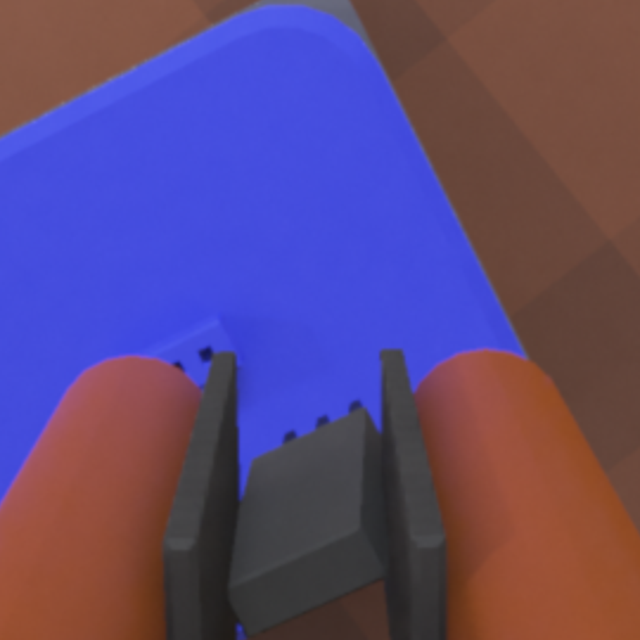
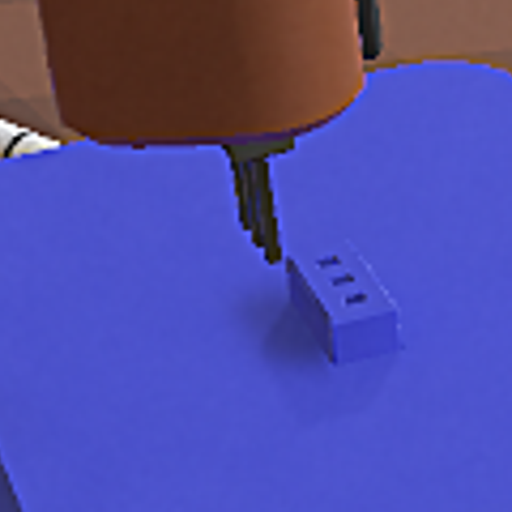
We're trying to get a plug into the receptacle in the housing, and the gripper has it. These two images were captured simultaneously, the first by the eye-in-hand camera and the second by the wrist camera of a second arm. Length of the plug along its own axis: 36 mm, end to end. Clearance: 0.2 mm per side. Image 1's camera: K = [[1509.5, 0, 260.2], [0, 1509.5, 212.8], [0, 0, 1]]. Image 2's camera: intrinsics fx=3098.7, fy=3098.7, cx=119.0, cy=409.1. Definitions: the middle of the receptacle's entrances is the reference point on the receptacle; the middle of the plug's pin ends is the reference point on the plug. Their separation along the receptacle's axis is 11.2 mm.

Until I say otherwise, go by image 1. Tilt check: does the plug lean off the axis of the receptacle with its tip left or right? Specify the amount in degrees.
2° right

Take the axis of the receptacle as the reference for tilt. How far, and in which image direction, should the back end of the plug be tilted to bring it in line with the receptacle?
2° to the right

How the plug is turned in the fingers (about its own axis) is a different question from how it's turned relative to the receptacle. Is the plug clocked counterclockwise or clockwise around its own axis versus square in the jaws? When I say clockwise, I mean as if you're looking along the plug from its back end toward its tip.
Counterclockwise

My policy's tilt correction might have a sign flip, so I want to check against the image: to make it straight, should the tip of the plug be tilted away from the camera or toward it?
The tip should be tilted away from the camera.
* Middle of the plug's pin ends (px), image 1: (324, 420)
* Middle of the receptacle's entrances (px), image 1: (176, 370)
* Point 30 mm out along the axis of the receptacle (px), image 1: (143, 465)
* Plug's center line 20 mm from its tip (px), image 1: (313, 499)
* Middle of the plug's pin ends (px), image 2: (261, 243)
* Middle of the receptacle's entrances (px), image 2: (339, 278)
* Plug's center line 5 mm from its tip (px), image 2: (251, 180)
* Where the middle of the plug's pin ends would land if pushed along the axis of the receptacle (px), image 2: (280, 376)
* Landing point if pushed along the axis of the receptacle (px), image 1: (323, 388)

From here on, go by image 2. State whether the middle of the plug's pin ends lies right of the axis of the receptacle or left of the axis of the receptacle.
Left

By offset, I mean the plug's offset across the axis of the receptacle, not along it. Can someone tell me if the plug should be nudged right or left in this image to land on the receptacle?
It should be nudged right.
